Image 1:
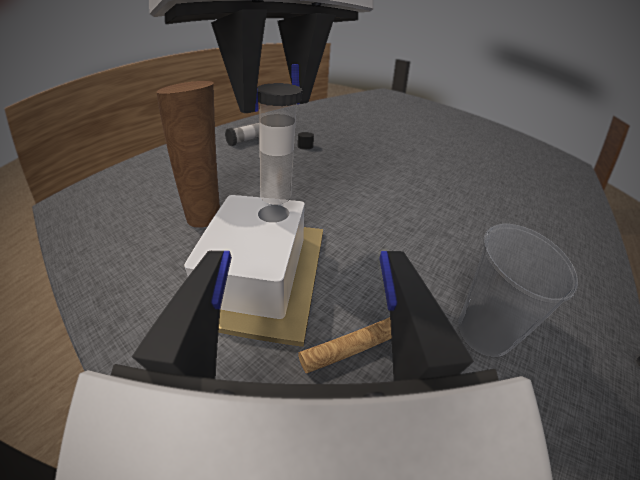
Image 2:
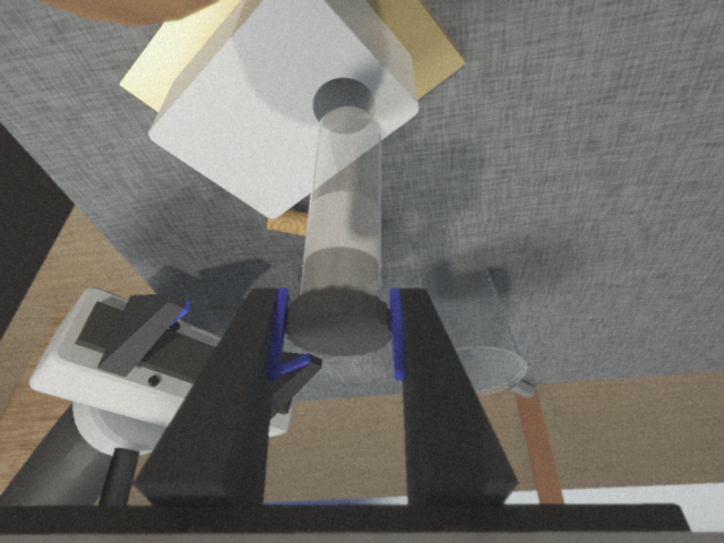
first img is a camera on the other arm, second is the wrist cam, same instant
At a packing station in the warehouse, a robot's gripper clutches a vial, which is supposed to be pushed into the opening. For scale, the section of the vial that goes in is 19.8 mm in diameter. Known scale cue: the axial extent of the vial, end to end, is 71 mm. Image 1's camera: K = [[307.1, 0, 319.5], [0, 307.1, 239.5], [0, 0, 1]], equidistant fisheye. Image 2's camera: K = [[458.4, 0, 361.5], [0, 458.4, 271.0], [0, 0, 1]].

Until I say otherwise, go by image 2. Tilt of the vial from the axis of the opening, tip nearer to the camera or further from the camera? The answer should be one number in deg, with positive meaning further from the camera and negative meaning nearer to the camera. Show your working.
If it were straight, the vial would be seen about 35° from end-on
It's seen about 40° from end-on
Its tail end leans 40 - 35 = 5° further from the camera, so its tip points nearer to the camera
=> -5
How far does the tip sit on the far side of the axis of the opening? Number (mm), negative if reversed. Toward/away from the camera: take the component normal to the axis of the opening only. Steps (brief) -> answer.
Image 2: tip at [349, 130], opening at [344, 107]
Image 1: tip at [275, 196], opening at [273, 213]
Let g be the gap along the axis, d the offset away from image 2's camera, and s the offset to the right in image 2
s ≈ 2.0 mm
In image 2 it looks 6.8 mm out along the axis: 0.53 g + 0.85 d - 0.01 s = 6.8
In image 1 it looks 10.9 mm out along the axis: 0.83 g - 0.48 d + 0.28 s = 10.9
Solving: g = 12.6 mm, d = 0.2 mm
=> 0.2
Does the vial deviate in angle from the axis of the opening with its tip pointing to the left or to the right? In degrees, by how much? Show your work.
Tip at [349, 130]
50 mm back along its center line: [342, 262]
If it were straight, that would be at [346, 251]
The difference has a component of 3.9 px to the left
At about 3.97 px/mm, that's 3.9 / 3.97 = 1.0 mm
Its tail end leans asin(1.0 / 50) = 1° that way, so its tip points to the right
=> Right, 1 deg
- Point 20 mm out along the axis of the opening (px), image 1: [272, 187]
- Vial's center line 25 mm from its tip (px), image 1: [276, 162]
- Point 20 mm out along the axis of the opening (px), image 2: [342, 144]
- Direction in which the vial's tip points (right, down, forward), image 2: [0.02, -0.84, 0.54]
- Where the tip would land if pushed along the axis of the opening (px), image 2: [350, 108]
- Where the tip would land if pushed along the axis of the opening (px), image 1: [276, 212]
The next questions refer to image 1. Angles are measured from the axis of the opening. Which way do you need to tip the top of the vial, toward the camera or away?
away
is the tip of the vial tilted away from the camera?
yes
